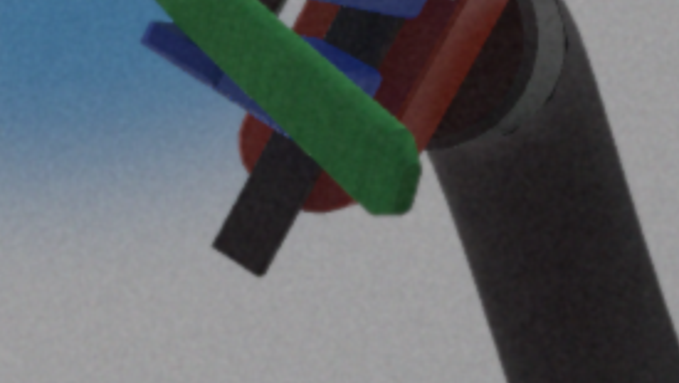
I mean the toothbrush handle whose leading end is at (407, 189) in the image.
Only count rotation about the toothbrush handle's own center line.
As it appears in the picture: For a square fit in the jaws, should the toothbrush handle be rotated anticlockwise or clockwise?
Clockwise
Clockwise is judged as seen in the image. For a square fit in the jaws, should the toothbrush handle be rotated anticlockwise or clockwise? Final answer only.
Clockwise
